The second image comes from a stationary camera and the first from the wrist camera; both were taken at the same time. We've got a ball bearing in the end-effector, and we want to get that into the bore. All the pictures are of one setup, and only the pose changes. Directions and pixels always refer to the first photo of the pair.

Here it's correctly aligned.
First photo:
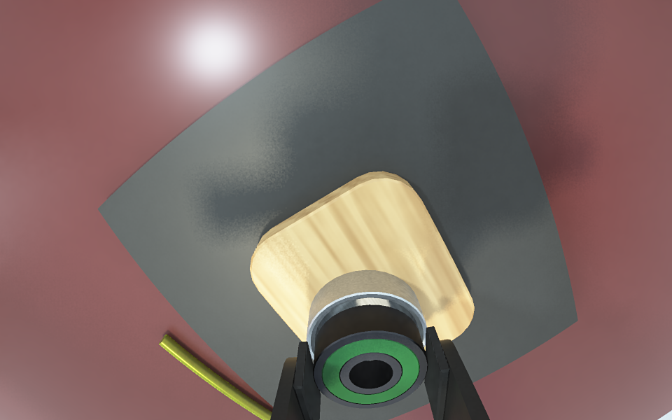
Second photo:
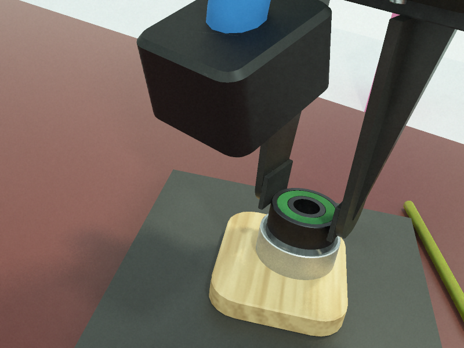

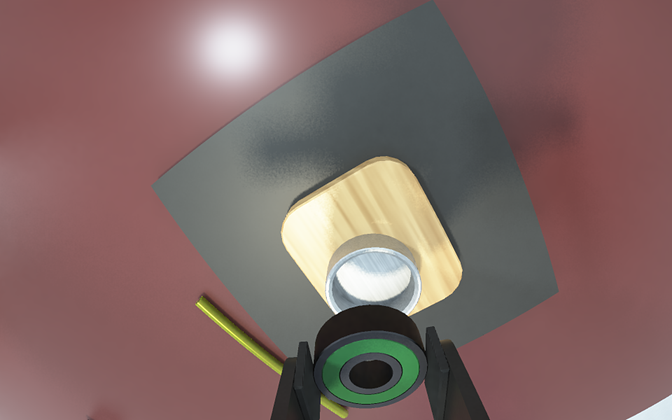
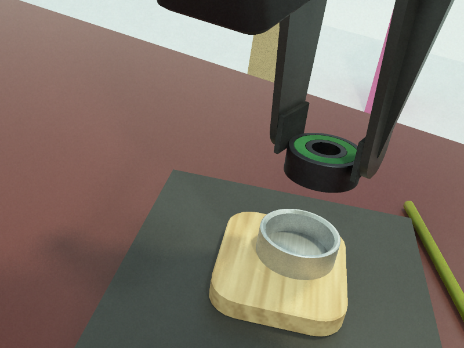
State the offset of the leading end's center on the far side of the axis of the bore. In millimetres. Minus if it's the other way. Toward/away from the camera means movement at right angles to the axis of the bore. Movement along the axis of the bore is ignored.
-1.5

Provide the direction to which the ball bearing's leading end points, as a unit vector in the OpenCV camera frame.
[0.00, -0.33, 0.94]
